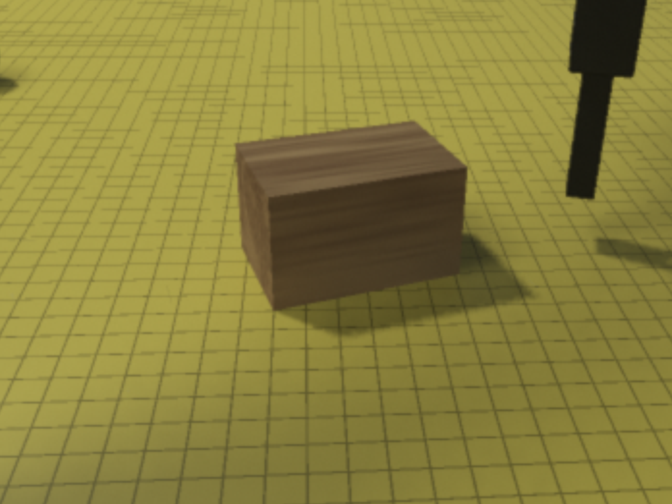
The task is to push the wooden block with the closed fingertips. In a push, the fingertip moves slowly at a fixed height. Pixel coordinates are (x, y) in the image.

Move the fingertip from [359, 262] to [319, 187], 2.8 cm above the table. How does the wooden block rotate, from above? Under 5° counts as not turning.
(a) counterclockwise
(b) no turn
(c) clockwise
c
